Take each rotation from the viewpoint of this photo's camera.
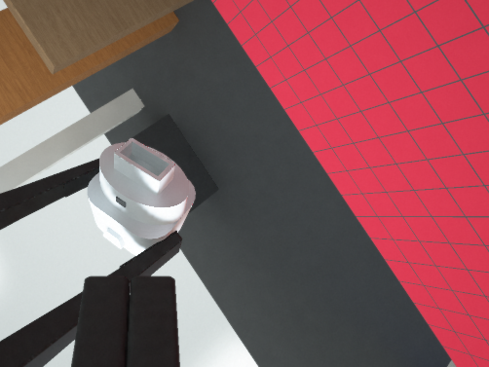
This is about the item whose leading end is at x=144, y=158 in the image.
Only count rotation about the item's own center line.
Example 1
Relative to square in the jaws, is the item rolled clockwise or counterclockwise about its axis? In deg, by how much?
17.3 degrees counterclockwise

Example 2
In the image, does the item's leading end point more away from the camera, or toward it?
toward
